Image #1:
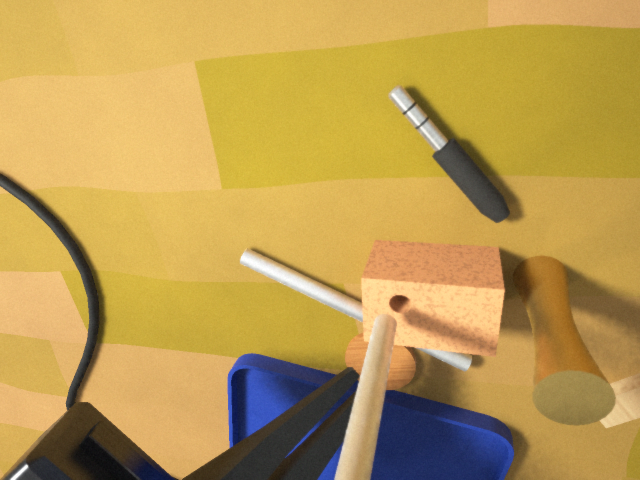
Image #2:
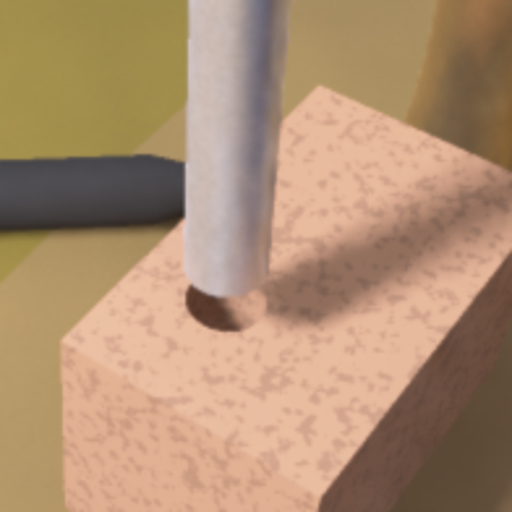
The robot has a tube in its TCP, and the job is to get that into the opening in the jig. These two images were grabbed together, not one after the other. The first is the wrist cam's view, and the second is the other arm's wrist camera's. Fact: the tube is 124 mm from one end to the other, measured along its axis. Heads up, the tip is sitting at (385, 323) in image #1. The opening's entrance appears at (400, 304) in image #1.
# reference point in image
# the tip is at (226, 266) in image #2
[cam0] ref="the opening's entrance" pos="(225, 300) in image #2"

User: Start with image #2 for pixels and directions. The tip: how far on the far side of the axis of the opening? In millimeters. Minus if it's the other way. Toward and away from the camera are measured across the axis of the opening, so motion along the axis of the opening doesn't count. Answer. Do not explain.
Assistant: -4.8
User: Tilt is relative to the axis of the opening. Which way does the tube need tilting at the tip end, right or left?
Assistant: Left
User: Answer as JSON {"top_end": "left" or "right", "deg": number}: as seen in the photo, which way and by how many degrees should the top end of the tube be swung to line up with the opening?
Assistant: {"top_end": "right", "deg": 2.4}
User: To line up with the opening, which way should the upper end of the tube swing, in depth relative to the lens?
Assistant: Toward the lens
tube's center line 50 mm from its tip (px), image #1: (364, 420)
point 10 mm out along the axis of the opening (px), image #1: (397, 319)
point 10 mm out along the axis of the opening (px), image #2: (232, 238)
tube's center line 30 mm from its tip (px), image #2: (239, 22)
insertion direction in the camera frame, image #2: [0.02, 0.68, 0.73]
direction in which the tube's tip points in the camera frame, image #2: [0.05, 0.72, 0.69]
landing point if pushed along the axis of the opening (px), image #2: (219, 333)
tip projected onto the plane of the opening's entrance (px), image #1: (389, 307)
